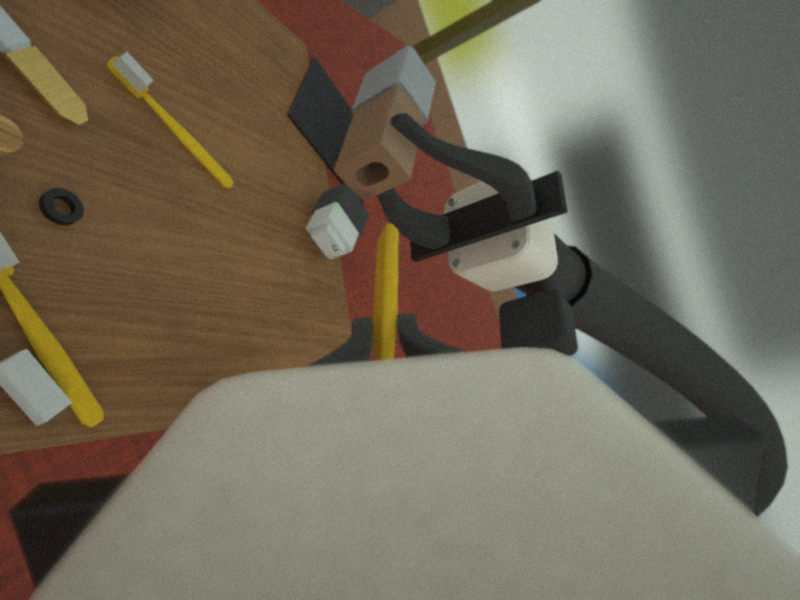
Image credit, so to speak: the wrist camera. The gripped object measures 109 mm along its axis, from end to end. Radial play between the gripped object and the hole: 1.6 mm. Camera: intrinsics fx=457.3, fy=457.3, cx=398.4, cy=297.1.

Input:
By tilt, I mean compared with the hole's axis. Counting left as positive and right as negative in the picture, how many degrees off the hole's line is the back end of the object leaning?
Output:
-7°
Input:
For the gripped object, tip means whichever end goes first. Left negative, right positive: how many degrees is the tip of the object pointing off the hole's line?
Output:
-7°
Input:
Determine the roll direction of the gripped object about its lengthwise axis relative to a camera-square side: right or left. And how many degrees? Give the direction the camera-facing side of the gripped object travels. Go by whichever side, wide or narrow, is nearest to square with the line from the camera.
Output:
Right, 23°
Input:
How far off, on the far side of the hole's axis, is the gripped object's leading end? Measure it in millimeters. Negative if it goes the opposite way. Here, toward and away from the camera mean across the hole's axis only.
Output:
10.1
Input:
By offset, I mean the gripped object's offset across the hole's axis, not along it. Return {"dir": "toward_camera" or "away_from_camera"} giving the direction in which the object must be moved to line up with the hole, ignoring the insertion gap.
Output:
{"dir": "toward_camera"}
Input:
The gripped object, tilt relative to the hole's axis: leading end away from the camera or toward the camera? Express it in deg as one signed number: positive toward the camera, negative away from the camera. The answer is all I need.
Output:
-10
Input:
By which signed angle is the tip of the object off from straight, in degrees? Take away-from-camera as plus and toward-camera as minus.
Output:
+10°
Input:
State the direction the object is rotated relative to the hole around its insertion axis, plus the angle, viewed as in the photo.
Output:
counterclockwise, 28°
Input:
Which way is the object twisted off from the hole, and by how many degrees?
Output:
Counterclockwise, 28°
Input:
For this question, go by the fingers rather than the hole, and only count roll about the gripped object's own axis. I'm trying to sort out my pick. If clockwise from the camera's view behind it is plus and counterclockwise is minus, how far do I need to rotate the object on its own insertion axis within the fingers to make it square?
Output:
-27°
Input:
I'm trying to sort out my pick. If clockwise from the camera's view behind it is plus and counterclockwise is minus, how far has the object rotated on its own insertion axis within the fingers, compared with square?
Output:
27°
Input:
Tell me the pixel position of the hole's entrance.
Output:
[371, 174]
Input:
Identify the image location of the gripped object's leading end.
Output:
[387, 230]
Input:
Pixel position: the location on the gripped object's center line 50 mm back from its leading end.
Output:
[384, 338]
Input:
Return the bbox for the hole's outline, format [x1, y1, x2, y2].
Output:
[355, 161, 389, 185]
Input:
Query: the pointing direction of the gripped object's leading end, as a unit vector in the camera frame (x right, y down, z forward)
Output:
[0.01, -0.75, 0.66]
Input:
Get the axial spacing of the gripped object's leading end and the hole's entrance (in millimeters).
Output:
15.4 mm
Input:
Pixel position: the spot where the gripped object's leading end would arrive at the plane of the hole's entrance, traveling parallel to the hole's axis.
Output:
[395, 201]
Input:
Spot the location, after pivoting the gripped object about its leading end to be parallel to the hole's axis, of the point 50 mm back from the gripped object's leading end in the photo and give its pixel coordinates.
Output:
[359, 347]
